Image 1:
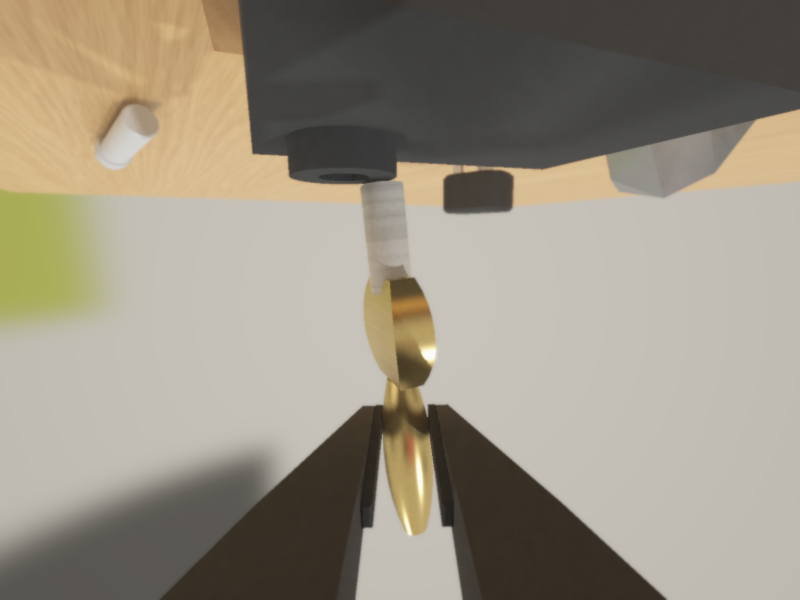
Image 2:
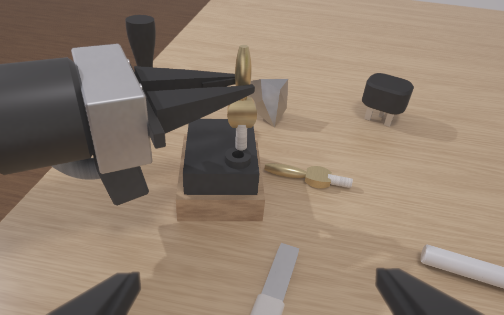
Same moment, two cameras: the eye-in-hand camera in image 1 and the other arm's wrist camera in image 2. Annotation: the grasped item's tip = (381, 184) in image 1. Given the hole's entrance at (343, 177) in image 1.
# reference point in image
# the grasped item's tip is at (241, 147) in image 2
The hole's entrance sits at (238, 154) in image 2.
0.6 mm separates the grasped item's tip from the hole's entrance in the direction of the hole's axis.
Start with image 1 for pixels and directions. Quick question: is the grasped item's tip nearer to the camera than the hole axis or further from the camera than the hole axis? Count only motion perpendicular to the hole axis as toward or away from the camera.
Further

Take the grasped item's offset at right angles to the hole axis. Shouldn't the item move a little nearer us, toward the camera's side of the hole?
Yes

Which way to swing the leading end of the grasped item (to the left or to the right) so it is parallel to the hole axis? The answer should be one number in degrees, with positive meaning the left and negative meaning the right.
-4

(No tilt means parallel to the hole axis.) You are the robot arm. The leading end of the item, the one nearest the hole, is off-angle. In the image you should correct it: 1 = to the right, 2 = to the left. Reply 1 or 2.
1

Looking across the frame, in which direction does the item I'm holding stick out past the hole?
To the right.
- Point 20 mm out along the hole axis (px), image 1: (349, 288)
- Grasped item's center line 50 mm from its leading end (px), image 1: (405, 423)
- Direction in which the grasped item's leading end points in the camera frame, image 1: [-0.09, -0.98, -0.18]
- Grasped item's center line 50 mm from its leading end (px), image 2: (242, 84)
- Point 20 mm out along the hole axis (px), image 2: (239, 131)
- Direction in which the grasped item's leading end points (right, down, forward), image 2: [-0.04, 0.83, 0.55]
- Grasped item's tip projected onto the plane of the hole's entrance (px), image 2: (240, 148)
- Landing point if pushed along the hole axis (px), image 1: (381, 180)

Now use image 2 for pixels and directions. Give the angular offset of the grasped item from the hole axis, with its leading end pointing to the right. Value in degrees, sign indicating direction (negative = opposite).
2

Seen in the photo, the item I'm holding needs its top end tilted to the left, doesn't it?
No
